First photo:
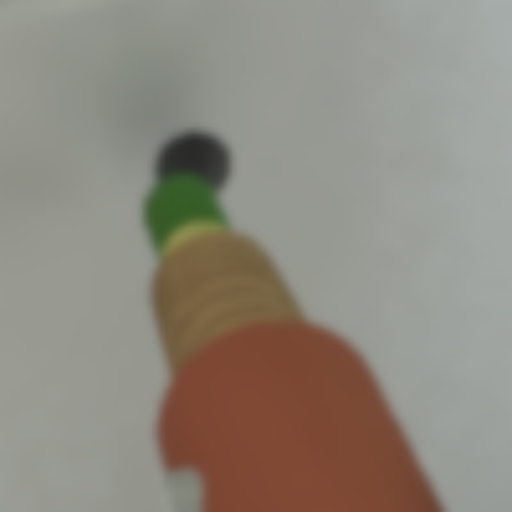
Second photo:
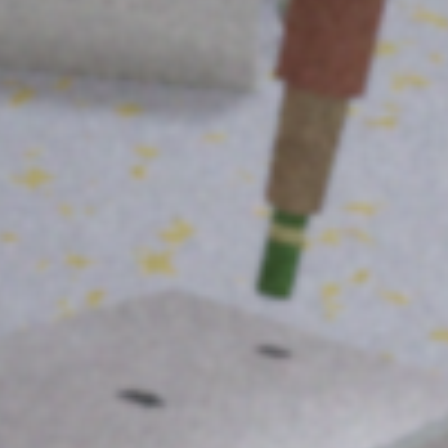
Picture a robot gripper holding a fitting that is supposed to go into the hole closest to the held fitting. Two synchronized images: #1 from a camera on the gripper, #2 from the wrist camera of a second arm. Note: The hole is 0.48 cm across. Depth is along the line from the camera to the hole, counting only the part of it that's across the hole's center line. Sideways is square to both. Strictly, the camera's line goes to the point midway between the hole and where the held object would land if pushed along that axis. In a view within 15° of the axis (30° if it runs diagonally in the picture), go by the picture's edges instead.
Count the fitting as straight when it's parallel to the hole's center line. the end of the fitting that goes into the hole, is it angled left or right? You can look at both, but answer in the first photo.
left
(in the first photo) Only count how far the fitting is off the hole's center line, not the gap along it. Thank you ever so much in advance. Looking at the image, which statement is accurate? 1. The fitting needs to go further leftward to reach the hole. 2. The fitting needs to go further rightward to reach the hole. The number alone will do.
2
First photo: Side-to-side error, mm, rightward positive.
-1.6 mm
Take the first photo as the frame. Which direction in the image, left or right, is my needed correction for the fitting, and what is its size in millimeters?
Right, 1.6 mm
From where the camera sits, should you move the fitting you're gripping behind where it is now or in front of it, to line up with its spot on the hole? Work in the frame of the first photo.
Behind
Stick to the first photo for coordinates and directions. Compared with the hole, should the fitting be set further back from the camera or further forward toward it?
Further back
